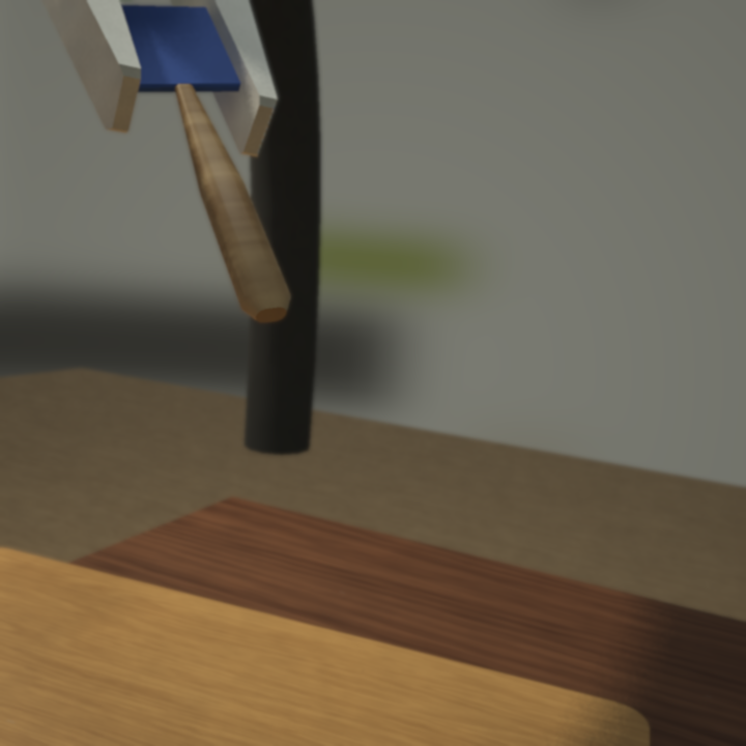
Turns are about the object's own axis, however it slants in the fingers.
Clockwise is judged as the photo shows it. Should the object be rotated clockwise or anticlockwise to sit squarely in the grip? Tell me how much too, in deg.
13.0° clockwise
